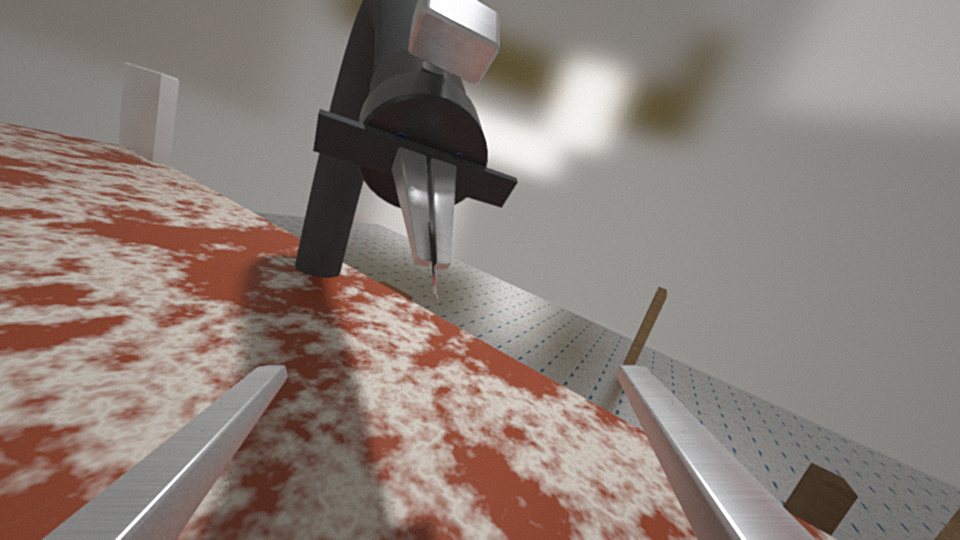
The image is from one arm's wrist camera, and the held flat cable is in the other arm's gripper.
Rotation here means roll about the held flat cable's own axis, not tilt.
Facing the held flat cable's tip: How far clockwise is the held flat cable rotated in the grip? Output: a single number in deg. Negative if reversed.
-27
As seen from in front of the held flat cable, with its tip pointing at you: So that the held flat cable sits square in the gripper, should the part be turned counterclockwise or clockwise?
Clockwise
